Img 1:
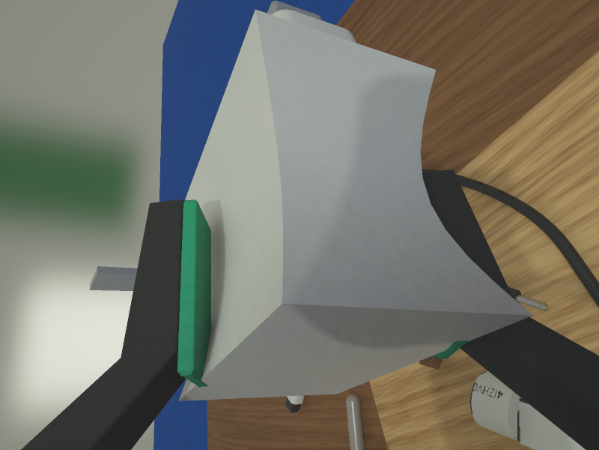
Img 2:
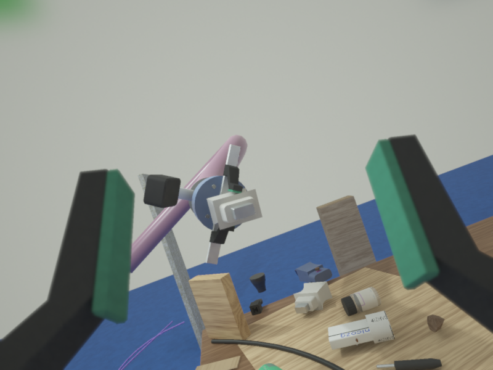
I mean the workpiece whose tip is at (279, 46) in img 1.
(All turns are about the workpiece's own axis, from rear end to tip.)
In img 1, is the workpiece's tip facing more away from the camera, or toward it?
Away
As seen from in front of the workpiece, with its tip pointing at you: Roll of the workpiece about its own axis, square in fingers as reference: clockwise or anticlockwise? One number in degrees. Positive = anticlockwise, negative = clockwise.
26
